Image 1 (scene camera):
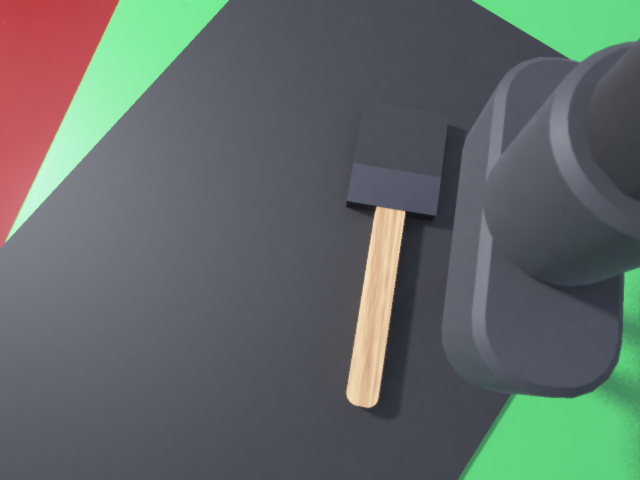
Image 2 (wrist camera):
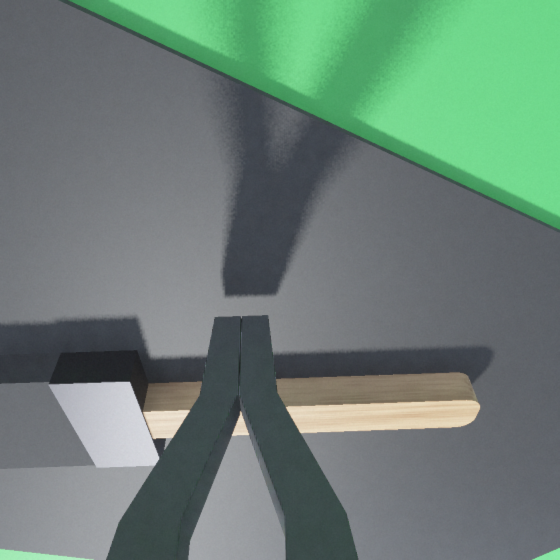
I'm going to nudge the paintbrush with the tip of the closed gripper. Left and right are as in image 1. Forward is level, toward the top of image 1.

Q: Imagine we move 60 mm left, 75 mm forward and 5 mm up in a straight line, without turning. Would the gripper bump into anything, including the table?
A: Yes.
